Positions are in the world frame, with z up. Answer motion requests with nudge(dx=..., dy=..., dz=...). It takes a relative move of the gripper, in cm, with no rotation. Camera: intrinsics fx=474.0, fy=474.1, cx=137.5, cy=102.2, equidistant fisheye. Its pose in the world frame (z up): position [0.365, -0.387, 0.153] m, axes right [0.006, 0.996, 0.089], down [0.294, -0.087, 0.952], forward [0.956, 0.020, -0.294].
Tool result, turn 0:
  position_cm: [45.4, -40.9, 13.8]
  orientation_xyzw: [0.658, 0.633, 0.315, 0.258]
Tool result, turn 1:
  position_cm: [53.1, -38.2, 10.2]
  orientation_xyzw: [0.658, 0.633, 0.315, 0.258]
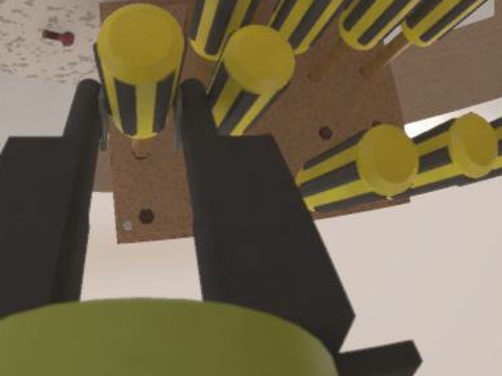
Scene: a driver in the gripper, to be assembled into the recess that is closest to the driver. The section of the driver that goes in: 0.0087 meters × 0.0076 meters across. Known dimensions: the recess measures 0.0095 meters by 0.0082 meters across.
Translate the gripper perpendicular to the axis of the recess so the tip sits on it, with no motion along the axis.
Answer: nudge(dx=0.0, dy=0.0, dz=-0.1)
